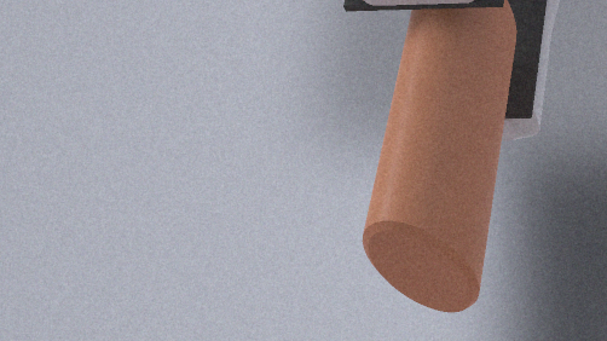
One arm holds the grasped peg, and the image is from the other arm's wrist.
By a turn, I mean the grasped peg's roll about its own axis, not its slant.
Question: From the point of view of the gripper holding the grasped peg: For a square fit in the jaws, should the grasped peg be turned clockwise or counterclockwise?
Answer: counterclockwise

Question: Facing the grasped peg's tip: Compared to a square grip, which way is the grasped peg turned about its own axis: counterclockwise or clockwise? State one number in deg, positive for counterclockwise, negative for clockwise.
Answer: 9

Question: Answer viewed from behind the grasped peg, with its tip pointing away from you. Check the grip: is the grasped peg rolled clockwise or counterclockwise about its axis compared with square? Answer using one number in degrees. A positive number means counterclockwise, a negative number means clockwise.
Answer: -9
